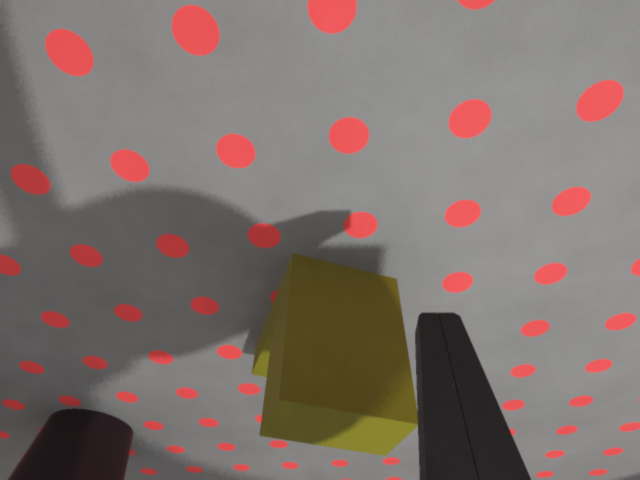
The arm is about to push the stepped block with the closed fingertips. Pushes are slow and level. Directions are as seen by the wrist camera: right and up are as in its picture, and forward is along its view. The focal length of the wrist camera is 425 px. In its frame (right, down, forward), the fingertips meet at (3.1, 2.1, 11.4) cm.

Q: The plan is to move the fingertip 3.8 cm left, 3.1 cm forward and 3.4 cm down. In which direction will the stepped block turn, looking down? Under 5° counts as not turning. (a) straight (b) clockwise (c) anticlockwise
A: c

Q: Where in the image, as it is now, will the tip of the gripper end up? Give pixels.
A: (300, 401)

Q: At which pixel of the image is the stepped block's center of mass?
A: (327, 346)
